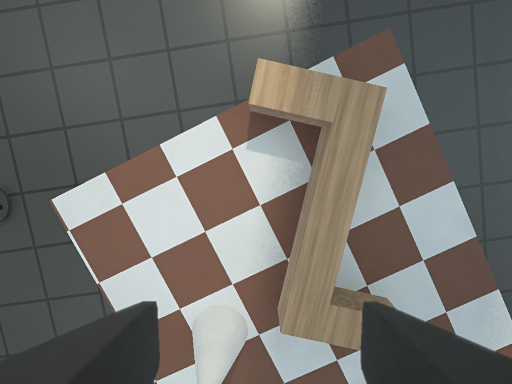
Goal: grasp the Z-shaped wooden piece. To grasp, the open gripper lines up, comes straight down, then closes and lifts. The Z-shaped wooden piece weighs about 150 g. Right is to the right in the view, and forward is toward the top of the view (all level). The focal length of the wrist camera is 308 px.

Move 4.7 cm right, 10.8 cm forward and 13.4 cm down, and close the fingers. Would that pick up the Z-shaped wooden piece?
No.

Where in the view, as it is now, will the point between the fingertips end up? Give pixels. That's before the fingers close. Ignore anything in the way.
(331, 57)

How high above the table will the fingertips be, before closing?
1.5 cm

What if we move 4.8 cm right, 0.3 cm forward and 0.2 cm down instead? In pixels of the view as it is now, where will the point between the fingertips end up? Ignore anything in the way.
(439, 319)

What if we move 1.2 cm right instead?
(306, 333)

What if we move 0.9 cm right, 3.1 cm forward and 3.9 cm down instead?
(284, 195)

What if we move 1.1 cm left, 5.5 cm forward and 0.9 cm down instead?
(220, 123)
